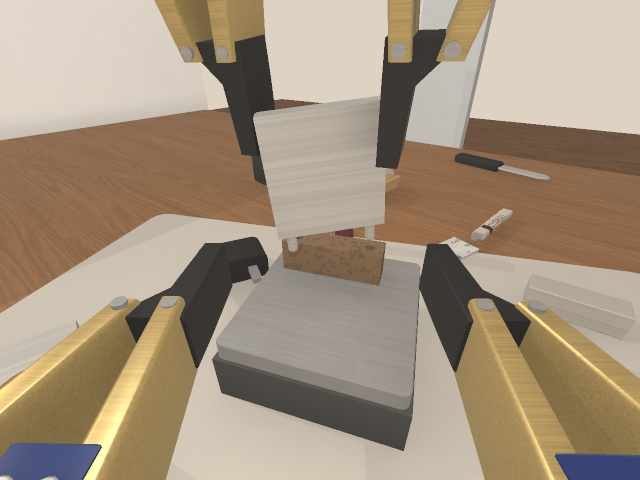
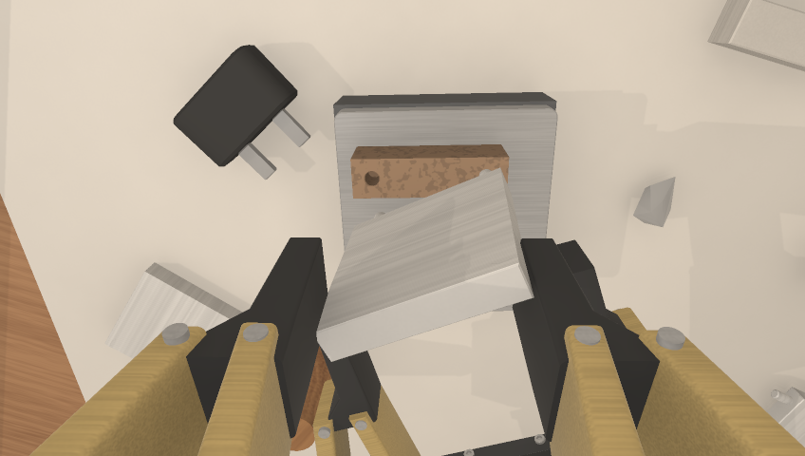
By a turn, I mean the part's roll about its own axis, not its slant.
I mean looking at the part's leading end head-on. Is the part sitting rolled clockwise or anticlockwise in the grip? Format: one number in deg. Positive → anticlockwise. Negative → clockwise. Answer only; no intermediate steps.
-25.3
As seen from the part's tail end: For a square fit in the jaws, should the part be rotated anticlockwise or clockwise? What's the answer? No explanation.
clockwise
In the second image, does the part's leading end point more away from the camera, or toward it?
away
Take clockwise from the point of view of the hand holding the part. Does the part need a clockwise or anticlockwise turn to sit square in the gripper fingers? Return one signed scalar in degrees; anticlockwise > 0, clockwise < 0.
-25.3
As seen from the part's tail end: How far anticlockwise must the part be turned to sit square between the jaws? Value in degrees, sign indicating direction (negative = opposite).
-25.3
